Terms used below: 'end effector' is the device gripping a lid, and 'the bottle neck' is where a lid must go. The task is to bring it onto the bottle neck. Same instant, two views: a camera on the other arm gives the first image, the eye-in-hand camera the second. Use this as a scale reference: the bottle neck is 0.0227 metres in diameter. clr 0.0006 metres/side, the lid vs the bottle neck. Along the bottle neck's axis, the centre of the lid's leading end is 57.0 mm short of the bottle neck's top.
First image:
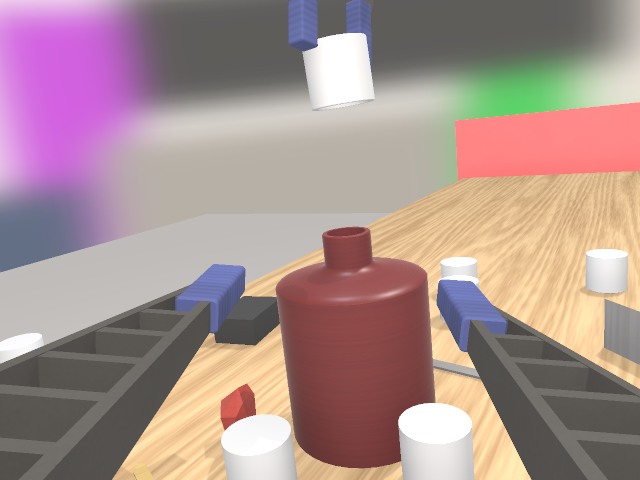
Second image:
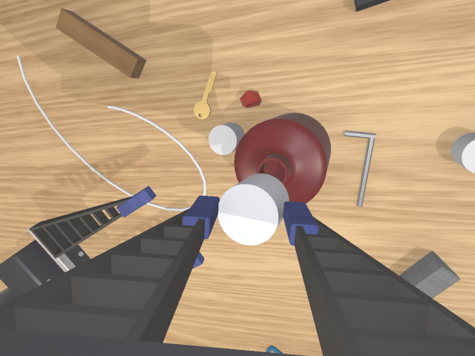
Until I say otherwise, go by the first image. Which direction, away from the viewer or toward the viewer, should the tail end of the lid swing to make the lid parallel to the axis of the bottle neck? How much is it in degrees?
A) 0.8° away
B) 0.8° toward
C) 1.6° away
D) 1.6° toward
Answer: D
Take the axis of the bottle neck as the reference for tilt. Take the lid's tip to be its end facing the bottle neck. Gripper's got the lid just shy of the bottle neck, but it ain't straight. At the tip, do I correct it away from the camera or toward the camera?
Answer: Away
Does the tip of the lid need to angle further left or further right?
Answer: Further left
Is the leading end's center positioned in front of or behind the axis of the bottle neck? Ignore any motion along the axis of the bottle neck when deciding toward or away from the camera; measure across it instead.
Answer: behind
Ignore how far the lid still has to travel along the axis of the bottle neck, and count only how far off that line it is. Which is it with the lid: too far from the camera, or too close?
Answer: Too far from the camera, 5.5 mm.
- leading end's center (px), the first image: (343, 105)
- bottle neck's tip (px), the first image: (345, 231)
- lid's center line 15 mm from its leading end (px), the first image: (338, 71)
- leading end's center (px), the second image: (262, 199)
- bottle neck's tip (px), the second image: (272, 173)
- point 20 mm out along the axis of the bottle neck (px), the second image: (265, 180)
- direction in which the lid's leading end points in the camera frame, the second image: [0.32, -0.18, 0.93]
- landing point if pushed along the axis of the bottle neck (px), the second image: (281, 174)
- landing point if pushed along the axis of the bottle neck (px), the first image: (354, 228)
